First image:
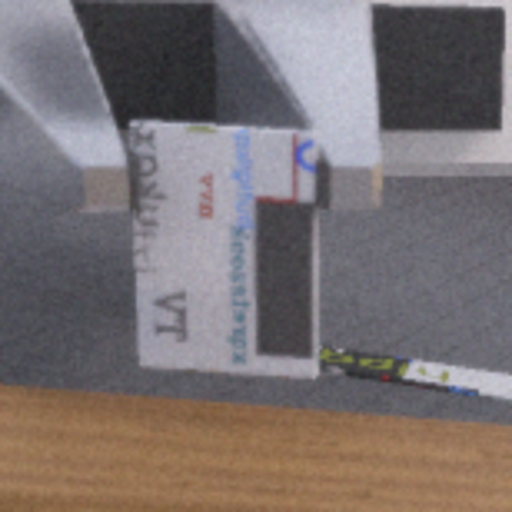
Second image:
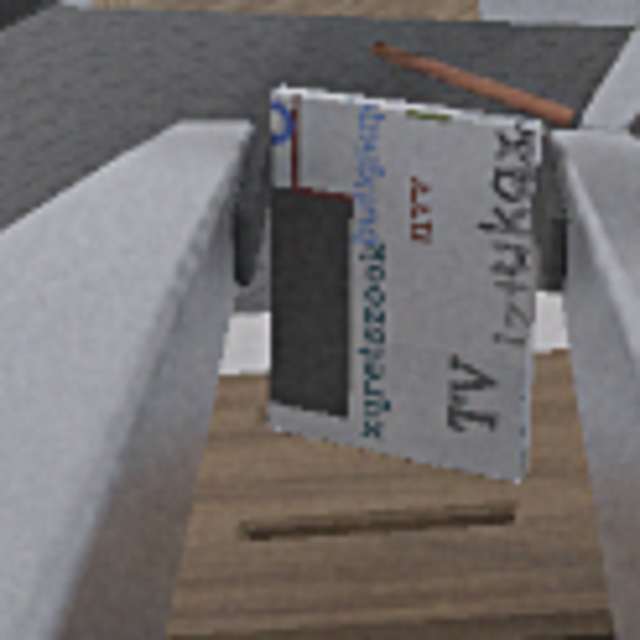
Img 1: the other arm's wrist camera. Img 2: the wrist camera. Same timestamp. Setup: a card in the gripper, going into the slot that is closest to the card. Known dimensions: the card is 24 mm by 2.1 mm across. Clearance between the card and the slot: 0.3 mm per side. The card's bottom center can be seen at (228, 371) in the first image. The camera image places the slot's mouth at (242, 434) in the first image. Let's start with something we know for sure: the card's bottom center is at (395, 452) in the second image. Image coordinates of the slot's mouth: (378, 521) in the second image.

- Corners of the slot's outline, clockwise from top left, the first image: (149, 425), (331, 438), (334, 444), (151, 430)
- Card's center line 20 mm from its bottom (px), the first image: (225, 221)
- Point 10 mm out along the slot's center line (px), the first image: (250, 361)
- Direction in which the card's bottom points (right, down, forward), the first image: [-0.04, 0.92, 0.39]
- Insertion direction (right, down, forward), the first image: [-0.15, 0.93, 0.34]
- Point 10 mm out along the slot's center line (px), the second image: (367, 421)
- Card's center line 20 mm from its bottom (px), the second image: (400, 239)
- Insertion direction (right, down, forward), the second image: [0.11, 0.96, 0.27]
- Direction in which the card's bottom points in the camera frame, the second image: [0.00, 0.96, 0.27]
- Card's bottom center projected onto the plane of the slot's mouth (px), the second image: (403, 532)
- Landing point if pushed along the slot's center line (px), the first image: (223, 428)
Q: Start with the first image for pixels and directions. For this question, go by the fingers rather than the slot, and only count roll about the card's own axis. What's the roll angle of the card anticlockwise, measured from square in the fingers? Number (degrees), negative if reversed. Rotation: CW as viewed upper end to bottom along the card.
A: -22
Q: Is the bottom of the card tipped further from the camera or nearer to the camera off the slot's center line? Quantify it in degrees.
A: 2° further
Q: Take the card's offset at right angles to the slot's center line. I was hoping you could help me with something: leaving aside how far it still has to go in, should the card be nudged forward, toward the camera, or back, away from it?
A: forward
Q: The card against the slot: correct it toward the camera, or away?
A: toward the camera
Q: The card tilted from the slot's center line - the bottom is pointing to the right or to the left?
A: Right
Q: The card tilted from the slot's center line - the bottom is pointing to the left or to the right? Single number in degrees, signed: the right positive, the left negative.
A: +6
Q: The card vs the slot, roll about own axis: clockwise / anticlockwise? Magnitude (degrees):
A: 22° clockwise
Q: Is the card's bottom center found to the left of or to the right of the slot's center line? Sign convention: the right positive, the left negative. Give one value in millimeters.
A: -2.7
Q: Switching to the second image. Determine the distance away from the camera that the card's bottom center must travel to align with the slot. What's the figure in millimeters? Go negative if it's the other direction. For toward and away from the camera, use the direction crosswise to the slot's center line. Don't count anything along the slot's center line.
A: +2.4
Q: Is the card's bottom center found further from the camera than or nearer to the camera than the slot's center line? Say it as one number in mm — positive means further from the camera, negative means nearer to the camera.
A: -2.4
